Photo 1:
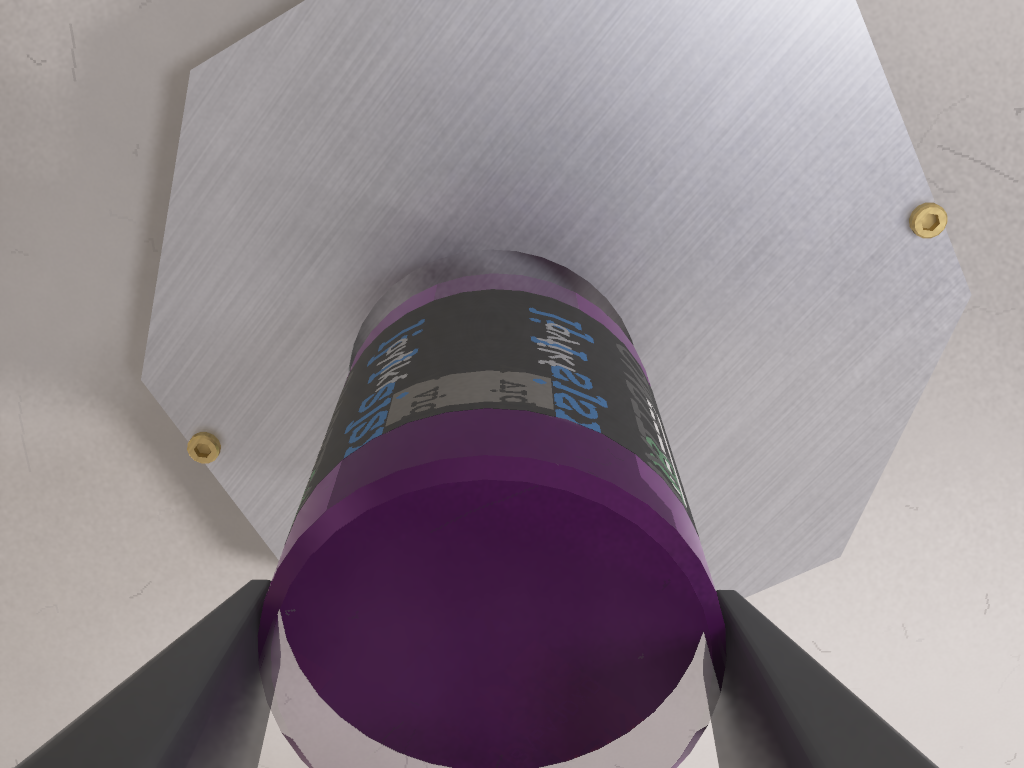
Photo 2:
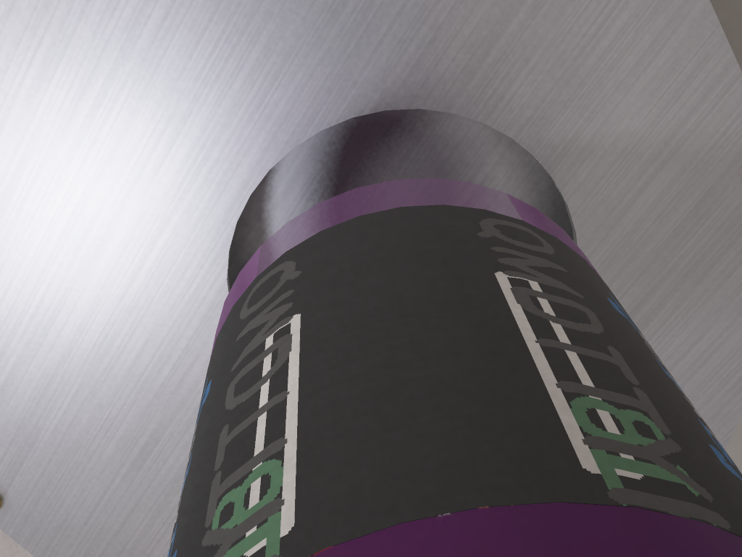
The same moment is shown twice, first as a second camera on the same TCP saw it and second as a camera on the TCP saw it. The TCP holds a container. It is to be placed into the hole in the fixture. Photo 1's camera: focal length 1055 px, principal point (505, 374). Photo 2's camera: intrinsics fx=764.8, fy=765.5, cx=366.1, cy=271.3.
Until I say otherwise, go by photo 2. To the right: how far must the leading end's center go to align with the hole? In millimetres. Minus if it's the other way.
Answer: +1.3
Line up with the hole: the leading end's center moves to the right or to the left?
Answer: Right
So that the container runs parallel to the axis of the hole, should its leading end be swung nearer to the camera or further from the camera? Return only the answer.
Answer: Further
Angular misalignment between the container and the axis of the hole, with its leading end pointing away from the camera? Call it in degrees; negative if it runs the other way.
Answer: -2
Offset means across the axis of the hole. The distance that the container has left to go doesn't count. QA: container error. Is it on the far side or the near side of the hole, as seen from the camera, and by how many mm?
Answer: Far side, 2.6 mm
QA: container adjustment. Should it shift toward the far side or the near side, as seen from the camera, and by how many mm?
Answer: Near side, 2.6 mm
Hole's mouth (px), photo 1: (493, 389)
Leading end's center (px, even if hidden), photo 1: (497, 418)
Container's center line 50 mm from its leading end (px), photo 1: (494, 567)
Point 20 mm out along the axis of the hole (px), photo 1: (492, 435)
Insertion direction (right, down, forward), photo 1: [0.00, -0.41, 0.91]
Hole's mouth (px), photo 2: (404, 283)
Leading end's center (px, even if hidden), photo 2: (412, 356)
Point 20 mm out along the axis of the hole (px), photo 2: (419, 345)
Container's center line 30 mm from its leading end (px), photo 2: (442, 505)
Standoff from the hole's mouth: 18.4 mm
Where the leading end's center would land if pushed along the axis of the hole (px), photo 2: (399, 298)
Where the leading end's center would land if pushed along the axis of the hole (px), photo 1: (498, 377)
